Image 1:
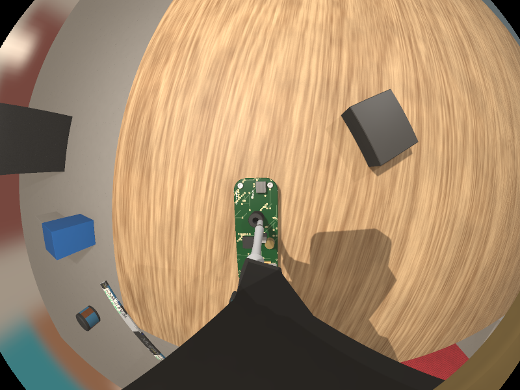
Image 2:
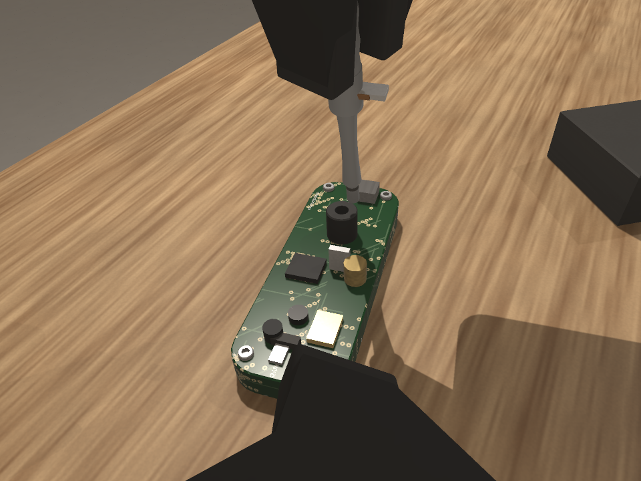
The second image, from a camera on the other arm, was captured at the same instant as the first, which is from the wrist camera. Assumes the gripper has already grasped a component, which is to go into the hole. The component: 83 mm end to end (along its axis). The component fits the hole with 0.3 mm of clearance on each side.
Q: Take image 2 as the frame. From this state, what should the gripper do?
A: Swing the component's tail end 2.9° right and 15.5° farther from the camera, pivoting on its leading end. Shift the component 3.8 mm left and 0.9 mm farther from the camera. Then slide it straight in.
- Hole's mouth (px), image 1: [255, 220]
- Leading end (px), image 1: [260, 222]
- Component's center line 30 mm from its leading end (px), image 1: [256, 249]
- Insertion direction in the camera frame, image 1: [0.09, -0.12, 0.99]
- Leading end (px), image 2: [353, 198]
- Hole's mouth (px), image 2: [341, 209]
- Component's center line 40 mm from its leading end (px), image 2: [346, 103]
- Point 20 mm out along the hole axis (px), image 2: [340, 158]
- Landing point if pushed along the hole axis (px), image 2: [353, 211]
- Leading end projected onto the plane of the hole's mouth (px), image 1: [261, 220]
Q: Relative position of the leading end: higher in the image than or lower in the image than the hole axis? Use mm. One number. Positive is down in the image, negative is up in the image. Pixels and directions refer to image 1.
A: -0.2
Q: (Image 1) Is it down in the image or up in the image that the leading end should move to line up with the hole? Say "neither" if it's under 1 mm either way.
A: neither
